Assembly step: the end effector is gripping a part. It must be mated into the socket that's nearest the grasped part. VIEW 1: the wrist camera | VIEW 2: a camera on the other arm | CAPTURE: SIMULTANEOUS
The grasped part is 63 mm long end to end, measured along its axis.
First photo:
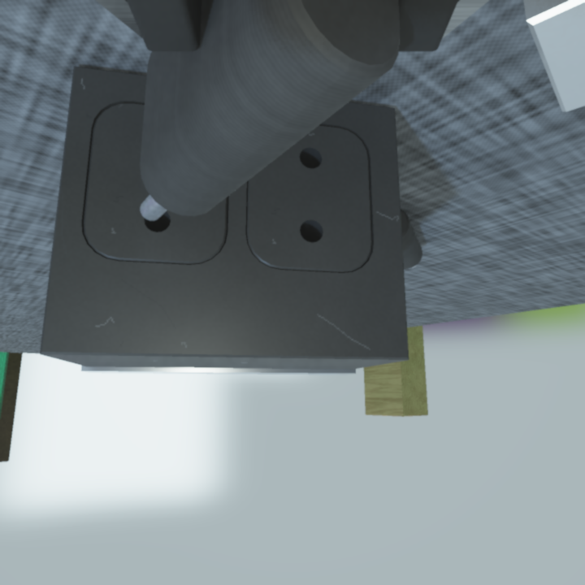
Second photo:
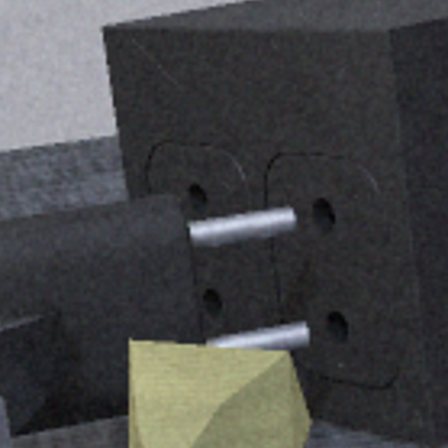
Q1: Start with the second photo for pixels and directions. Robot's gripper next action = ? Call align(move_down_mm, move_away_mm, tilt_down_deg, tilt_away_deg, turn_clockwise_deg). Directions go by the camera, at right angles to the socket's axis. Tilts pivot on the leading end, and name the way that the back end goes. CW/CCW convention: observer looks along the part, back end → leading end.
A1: align(0.5, 1.1, 6, -21, 0)
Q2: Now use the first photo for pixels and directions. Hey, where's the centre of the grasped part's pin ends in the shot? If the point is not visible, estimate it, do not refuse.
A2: (153, 168)
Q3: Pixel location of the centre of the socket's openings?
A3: (160, 180)
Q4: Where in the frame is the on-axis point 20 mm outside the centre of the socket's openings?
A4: (152, 132)
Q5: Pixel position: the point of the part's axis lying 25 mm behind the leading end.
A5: (198, 110)
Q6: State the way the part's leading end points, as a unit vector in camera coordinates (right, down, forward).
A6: [-0.55, 0.17, 0.81]
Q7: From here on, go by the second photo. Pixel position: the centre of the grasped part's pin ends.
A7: (301, 277)
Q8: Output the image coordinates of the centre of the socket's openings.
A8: (330, 271)
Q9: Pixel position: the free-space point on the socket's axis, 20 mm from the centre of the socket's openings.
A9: (233, 300)
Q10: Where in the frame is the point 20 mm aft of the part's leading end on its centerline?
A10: (180, 298)
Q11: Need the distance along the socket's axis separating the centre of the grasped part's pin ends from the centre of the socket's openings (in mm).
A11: 6.9
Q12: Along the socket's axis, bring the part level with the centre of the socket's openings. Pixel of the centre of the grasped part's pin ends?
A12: (333, 267)
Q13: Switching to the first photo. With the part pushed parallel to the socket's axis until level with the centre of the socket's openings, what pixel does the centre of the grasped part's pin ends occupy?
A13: (155, 183)
